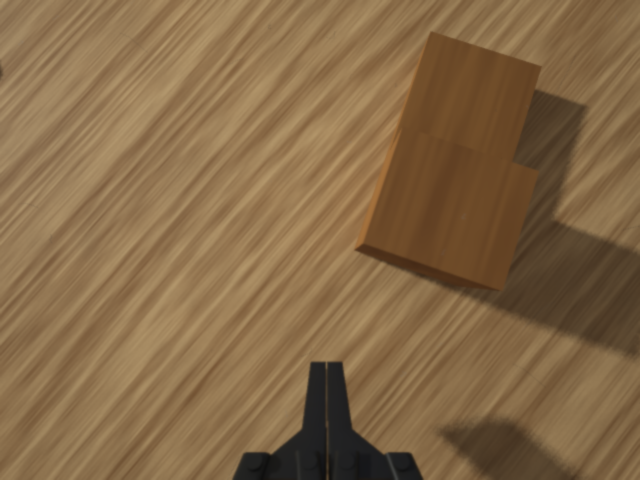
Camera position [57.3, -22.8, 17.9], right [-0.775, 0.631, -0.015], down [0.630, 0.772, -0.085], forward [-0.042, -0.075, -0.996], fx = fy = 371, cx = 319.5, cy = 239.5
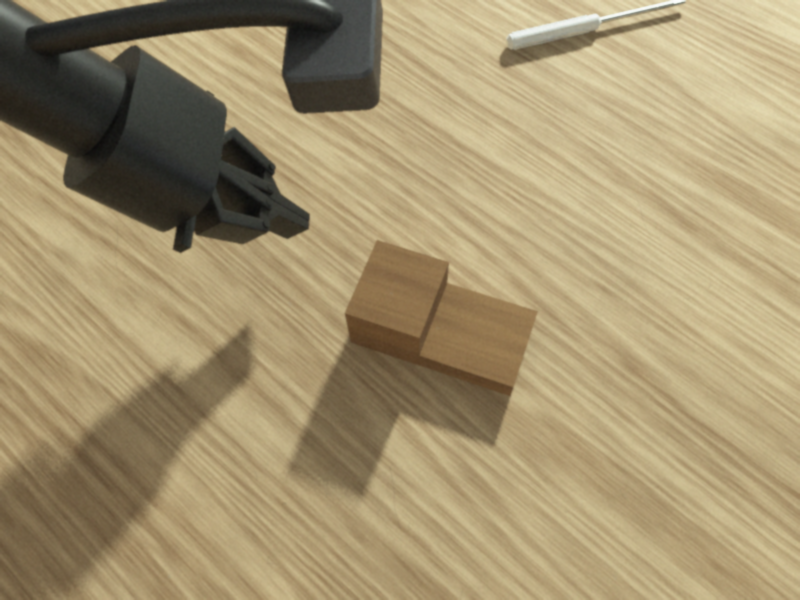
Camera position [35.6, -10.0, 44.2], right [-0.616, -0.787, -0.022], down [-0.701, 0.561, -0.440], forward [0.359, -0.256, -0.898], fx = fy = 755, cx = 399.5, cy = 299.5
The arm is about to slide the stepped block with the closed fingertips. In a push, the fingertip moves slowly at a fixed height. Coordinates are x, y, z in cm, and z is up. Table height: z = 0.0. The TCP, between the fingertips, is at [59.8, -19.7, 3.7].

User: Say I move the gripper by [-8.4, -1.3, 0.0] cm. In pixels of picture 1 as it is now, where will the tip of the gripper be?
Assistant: [474, 211]

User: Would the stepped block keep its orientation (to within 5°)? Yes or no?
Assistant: No

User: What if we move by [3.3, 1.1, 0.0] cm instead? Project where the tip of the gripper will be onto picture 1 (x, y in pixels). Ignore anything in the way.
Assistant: [275, 460]

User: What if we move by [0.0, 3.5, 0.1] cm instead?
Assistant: [387, 455]
